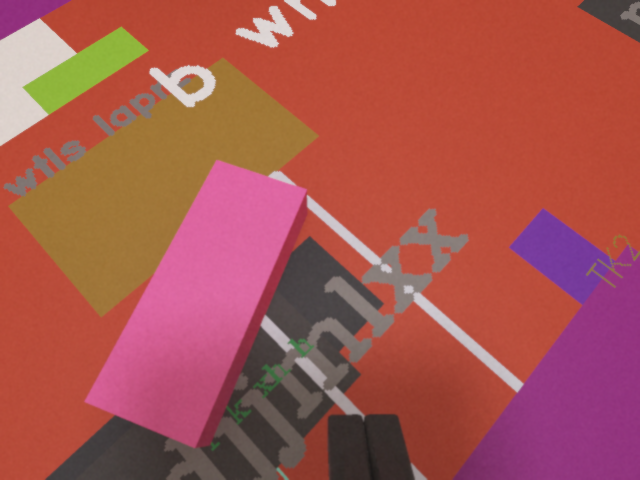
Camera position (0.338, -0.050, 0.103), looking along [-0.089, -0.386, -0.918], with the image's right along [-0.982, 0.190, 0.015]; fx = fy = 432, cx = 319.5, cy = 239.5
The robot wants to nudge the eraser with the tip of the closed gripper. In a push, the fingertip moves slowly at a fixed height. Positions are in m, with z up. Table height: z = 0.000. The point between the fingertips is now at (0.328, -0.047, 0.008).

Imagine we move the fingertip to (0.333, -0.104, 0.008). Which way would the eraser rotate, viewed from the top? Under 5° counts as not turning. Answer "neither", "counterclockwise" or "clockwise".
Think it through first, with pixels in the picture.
The push goes from (362, 428) to (290, 191).
In the picture, it goes mostly up.
The center of mass is at (213, 293).
The push's line passes right of the center of mass.
Pushing up, right of the center of mass, turns it counterclockwise.
Answer: counterclockwise
